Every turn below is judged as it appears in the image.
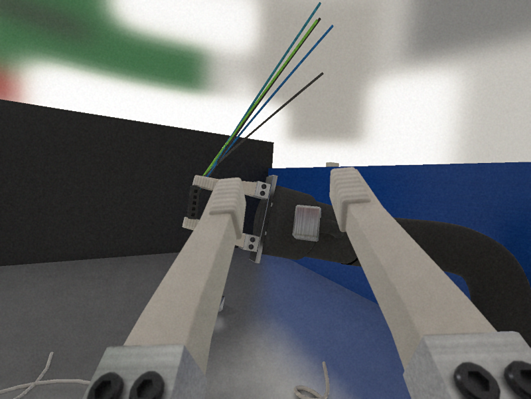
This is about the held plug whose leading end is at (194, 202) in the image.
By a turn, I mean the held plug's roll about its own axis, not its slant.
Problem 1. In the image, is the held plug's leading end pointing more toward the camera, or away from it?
toward
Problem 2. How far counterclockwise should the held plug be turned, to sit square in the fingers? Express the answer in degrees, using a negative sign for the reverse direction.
-8
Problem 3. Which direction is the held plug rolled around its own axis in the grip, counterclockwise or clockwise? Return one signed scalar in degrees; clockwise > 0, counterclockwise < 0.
-8
